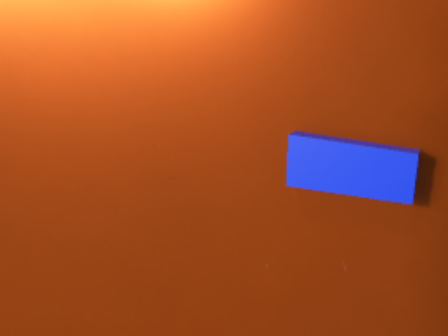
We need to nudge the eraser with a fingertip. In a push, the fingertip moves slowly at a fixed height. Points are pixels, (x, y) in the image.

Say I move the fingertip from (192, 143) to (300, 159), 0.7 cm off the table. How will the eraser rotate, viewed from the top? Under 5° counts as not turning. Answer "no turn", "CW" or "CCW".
no turn
